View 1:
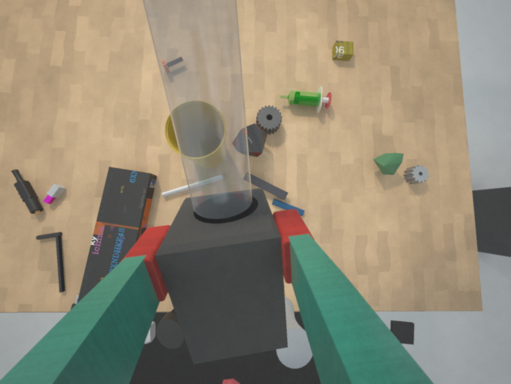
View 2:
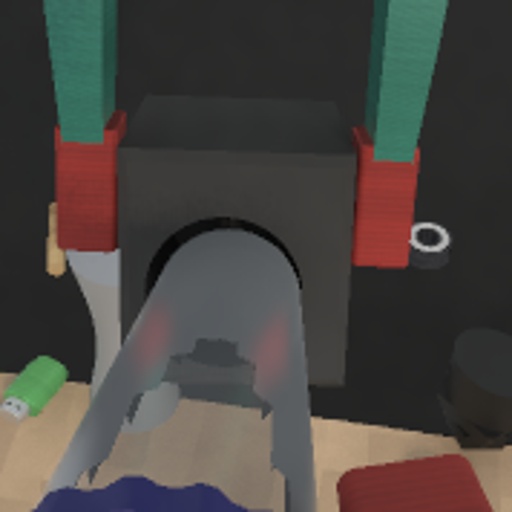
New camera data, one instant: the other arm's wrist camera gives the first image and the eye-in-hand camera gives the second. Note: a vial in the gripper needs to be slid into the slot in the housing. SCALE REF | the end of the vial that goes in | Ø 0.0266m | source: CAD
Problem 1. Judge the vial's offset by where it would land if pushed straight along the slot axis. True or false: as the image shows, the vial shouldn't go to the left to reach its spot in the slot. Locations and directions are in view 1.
True

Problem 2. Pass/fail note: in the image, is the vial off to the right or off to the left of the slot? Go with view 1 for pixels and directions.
Off to the left

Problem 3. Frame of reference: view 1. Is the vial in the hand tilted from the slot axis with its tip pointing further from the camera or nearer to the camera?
further

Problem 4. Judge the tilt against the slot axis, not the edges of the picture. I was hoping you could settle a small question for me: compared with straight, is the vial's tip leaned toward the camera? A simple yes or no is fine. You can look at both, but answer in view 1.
No

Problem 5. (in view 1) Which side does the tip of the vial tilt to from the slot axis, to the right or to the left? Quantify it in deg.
left, 1°
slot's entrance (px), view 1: (226, 206)
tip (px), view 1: (223, 203)
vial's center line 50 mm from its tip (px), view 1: (203, 78)
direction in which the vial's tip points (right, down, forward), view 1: [0.06, 0.87, 0.49]
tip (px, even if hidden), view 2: (229, 299)
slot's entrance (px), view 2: (223, 294)
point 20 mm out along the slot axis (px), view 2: (221, 331)
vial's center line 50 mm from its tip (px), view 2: (213, 374)
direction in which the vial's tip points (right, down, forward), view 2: [-0.03, -0.25, 0.97]
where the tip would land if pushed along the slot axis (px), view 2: (229, 296)
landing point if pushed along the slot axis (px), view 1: (223, 206)

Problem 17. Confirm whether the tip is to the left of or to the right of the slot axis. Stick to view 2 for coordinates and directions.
right

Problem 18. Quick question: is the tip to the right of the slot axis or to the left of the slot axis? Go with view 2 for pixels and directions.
right
